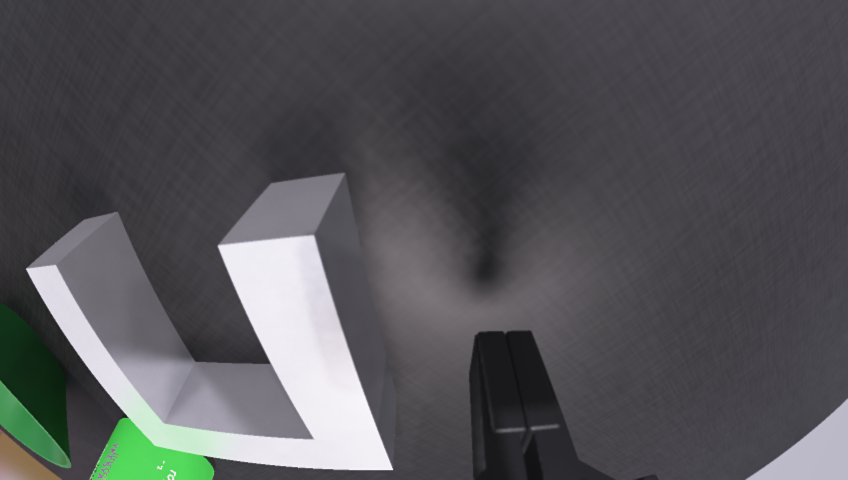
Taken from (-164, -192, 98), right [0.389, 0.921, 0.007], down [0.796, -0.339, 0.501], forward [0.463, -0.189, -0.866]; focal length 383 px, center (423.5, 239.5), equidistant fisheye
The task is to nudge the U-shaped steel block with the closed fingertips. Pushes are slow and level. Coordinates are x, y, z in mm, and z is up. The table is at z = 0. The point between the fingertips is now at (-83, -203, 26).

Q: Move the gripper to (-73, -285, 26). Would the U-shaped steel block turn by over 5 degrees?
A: Yes.
